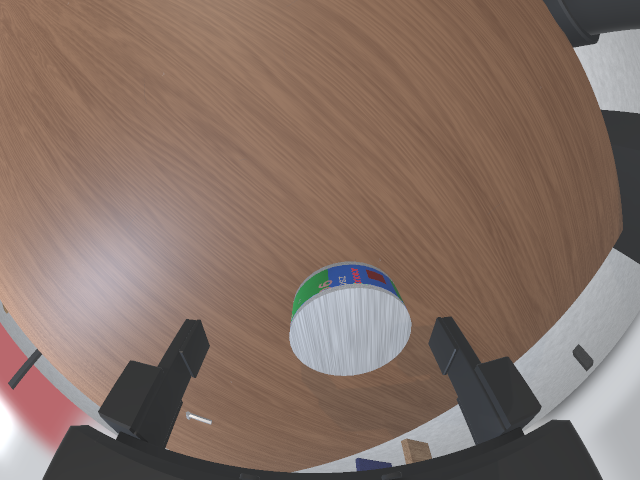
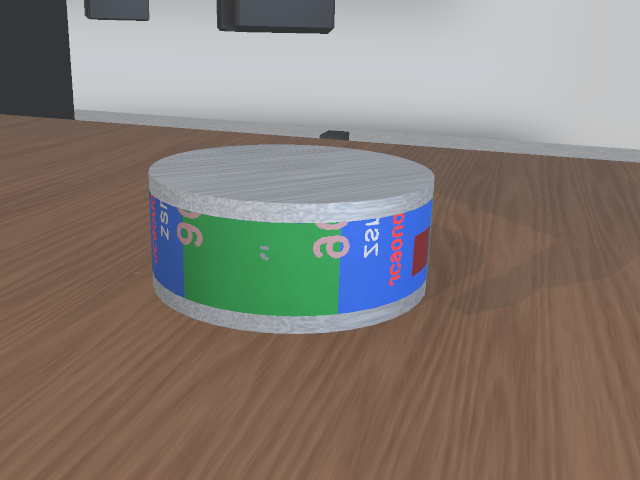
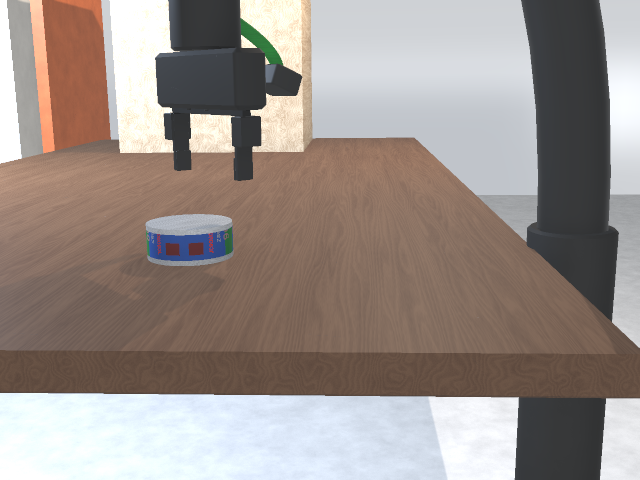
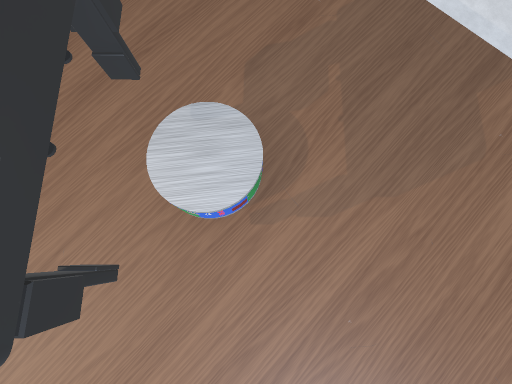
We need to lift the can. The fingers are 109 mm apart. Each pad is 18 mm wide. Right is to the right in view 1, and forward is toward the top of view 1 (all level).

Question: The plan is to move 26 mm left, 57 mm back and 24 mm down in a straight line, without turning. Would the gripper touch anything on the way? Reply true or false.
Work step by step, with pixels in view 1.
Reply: Path of the gripper's tip: [319, 338] to [279, 372]
Height above the table: 76 mm to 52 mm
Nothing is in the way.
Answer: false
